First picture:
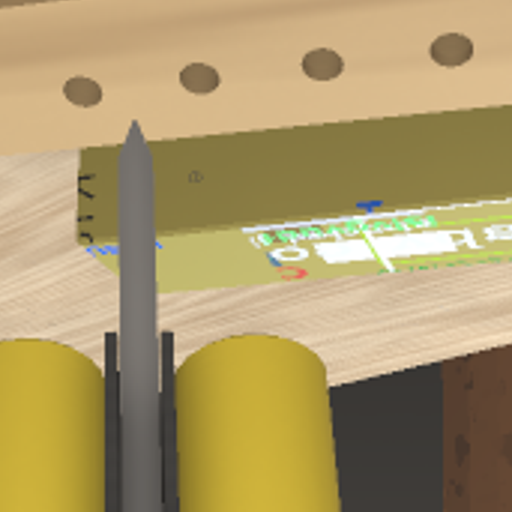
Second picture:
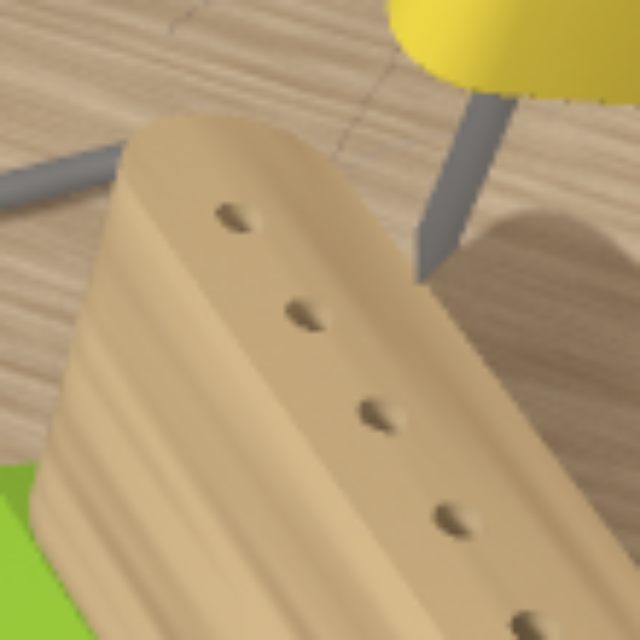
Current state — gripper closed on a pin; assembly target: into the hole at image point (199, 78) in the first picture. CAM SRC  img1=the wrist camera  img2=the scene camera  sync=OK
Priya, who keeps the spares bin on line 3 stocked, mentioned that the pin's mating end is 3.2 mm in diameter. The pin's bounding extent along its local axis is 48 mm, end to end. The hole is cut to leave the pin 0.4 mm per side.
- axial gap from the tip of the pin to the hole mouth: 0.82 cm
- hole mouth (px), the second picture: (383, 415)
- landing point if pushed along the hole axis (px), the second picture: (390, 372)
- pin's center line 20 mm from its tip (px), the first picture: (137, 292)
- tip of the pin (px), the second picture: (418, 283)
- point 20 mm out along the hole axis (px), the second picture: (454, 192)
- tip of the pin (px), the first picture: (134, 122)
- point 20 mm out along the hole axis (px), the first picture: (173, 236)
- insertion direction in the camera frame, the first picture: [0.14, -0.84, 0.52]

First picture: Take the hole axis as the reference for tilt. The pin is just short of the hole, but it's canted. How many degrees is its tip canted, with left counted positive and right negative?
+9°
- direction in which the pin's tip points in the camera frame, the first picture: [-0.01, -0.85, 0.53]

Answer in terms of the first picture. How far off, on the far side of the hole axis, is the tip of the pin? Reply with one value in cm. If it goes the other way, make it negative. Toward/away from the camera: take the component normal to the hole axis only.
-0.10
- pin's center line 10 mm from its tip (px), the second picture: (458, 185)
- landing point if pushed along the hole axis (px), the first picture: (146, 60)
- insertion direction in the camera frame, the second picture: [-0.25, 0.77, 0.58]

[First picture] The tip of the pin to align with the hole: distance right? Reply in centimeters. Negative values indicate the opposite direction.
0.52

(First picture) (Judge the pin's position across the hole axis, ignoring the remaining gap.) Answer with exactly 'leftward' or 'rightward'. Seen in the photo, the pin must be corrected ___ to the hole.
rightward

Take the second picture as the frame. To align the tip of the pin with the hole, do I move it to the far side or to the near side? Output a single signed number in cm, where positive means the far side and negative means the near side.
-0.53

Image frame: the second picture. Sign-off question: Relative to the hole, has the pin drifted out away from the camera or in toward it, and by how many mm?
Out away from the camera, 5.3 mm
